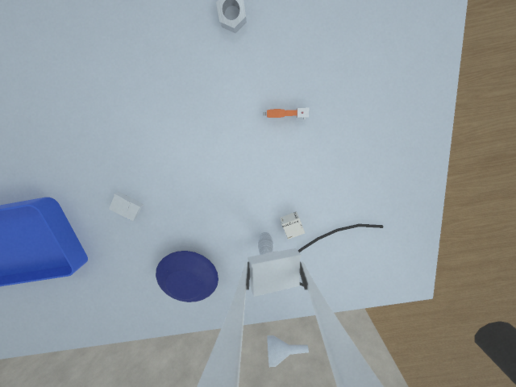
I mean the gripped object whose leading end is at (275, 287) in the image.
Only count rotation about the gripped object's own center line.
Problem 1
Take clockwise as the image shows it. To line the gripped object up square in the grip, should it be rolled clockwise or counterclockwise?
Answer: clockwise

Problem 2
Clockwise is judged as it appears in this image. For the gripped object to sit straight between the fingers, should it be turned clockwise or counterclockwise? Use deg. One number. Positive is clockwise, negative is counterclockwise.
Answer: 16
